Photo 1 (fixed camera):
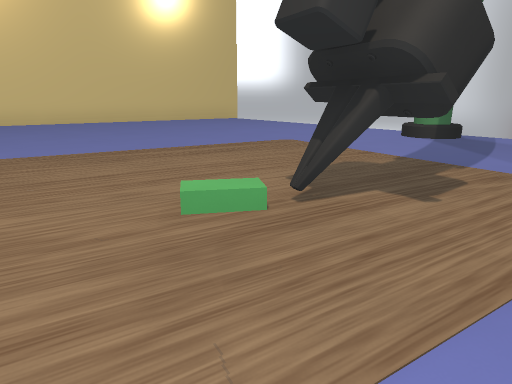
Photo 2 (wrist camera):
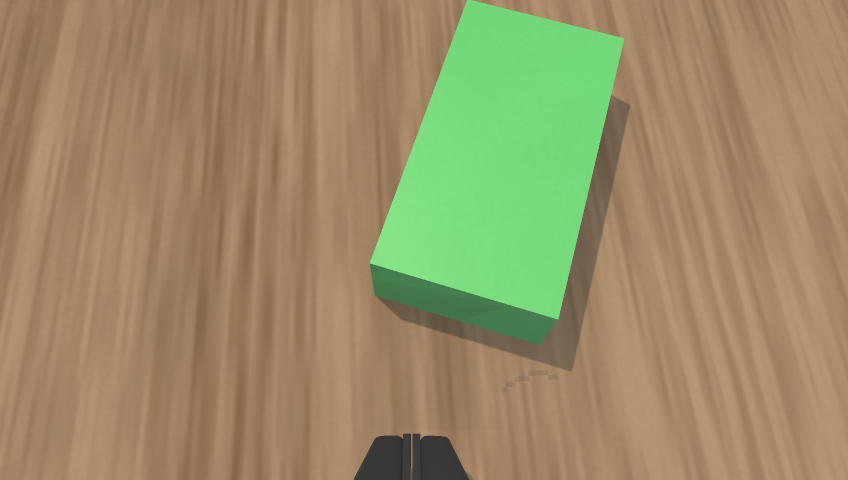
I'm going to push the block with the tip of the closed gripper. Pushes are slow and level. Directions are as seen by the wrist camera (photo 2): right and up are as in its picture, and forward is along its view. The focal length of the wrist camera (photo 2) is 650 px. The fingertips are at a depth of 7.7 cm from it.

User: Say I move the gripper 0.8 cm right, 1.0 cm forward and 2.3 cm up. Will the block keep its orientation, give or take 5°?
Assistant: Yes
